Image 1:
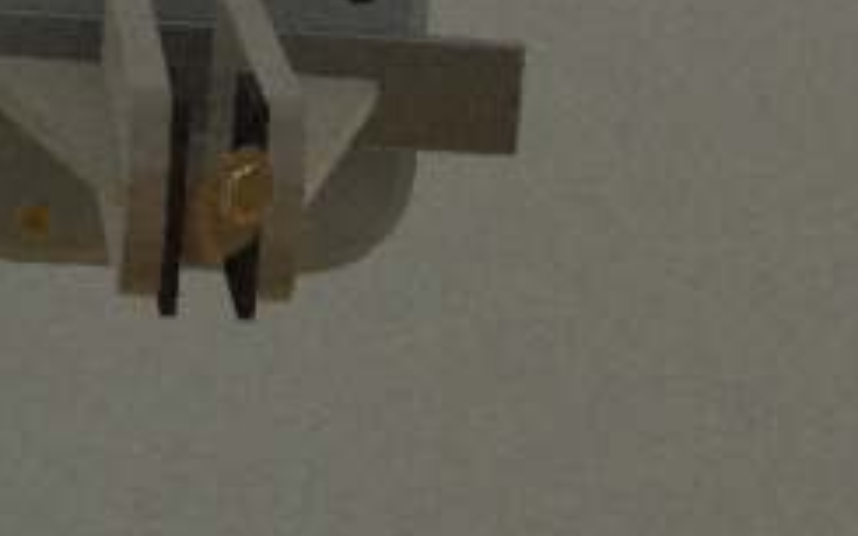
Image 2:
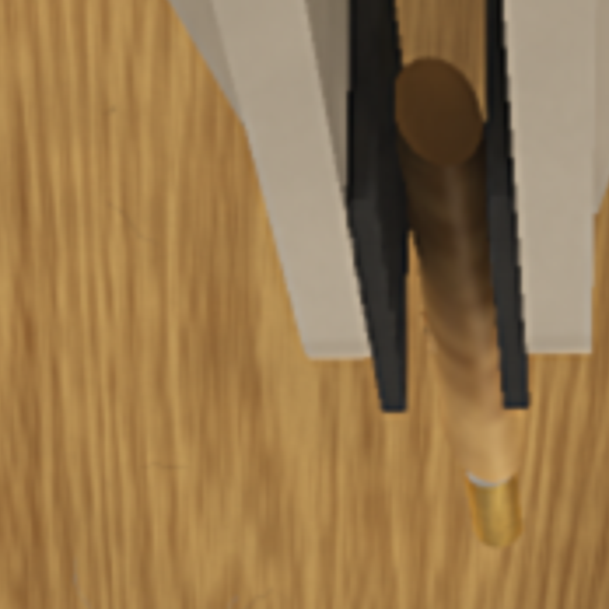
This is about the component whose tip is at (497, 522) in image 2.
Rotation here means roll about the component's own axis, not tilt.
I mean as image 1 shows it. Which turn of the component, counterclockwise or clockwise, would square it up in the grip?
counterclockwise

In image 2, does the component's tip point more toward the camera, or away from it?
away

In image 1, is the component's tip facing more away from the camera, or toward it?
toward
